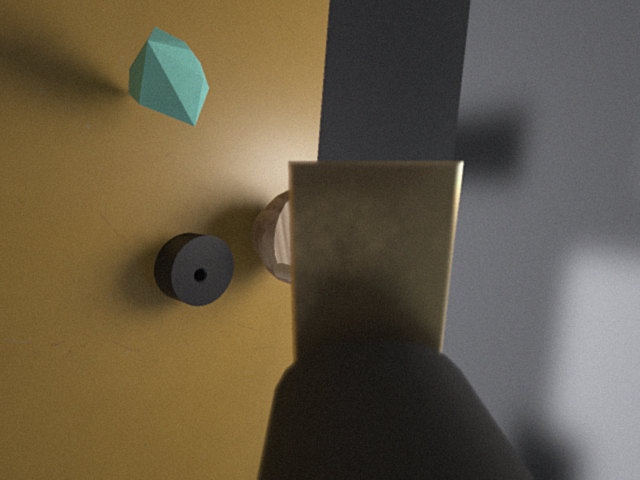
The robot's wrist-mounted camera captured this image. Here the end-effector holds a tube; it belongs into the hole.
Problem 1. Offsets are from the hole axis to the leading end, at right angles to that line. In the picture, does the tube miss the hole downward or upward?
It misses upward in the picture.
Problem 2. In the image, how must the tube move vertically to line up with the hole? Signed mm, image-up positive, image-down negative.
-15.4 mm
